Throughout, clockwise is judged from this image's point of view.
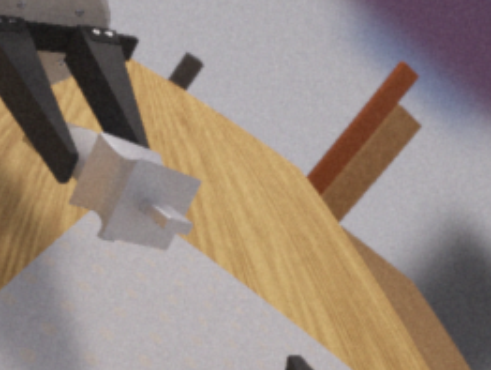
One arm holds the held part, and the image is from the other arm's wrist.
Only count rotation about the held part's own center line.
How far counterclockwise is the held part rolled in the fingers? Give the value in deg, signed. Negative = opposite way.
-15
